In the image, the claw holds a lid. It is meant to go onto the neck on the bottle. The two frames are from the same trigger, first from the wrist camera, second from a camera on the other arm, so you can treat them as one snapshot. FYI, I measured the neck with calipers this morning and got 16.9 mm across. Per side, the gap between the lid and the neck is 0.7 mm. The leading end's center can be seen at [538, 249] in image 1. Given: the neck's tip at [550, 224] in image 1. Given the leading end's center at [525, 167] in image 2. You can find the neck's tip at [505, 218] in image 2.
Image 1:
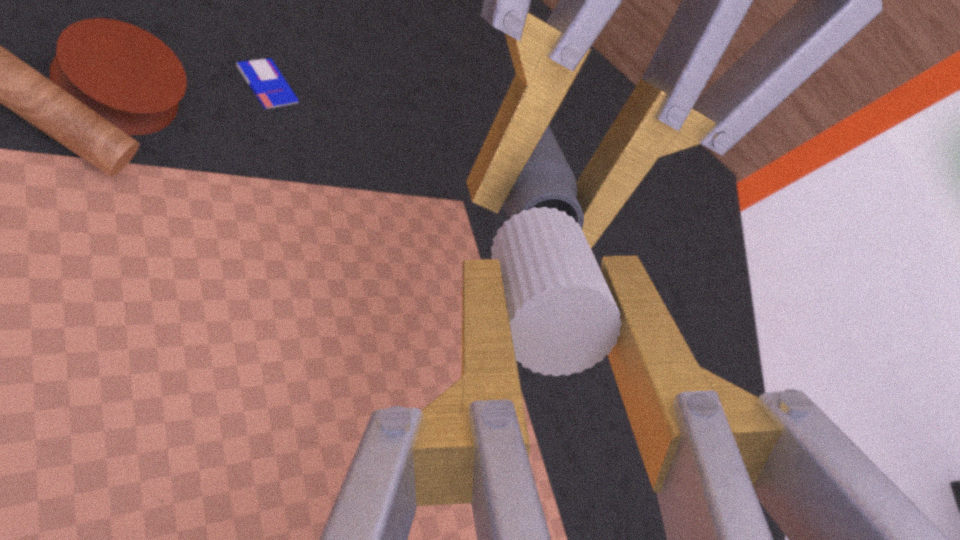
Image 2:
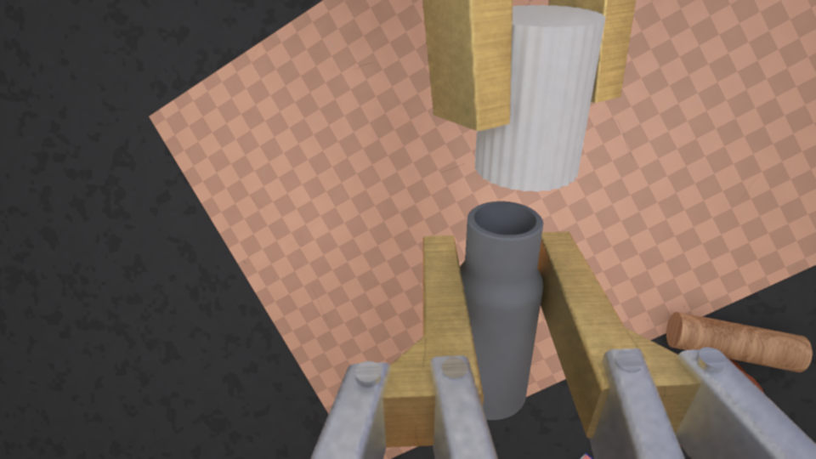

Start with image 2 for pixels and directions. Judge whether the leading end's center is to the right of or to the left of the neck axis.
right
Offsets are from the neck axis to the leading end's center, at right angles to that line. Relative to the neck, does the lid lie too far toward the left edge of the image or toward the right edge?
It lies too far toward the right edge.
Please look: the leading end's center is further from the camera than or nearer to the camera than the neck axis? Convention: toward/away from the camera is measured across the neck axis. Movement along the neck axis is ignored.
further
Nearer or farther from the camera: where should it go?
nearer
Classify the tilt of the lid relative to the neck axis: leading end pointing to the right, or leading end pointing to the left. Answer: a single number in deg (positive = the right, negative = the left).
0
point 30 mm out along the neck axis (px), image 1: [576, 292]
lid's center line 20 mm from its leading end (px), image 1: [553, 298]
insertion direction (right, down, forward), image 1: [-0.08, -0.54, 0.84]
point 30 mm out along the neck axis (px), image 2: [518, 85]
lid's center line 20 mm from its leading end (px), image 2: [536, 75]
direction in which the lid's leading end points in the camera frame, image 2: [0.01, 0.85, 0.53]
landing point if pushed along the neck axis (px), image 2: [520, 211]
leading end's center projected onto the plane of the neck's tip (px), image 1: [530, 226]
